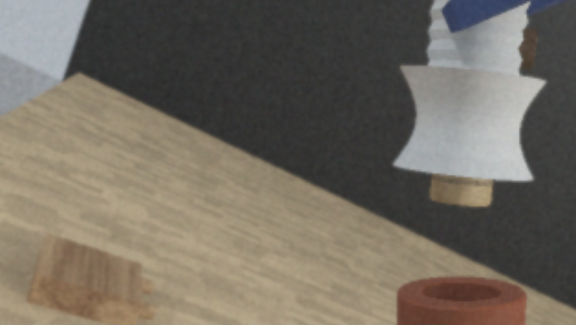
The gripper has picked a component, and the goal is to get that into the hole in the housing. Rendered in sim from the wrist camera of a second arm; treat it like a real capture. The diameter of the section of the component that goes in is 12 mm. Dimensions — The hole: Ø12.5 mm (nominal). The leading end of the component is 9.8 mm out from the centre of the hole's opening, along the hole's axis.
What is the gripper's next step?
Swing the component's back end 5° left, pivoting on its tip. Move the component 1 mm right and 33 mm to the near side. Then push it straight in.
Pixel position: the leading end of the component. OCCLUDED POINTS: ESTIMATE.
(460,201)
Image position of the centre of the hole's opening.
(461,290)
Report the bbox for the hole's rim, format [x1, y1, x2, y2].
[422, 281, 501, 300]
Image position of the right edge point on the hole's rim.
(501,291)
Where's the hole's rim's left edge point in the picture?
(422,289)
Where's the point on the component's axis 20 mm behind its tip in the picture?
(470,95)
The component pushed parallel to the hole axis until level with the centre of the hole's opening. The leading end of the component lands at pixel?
(459,250)
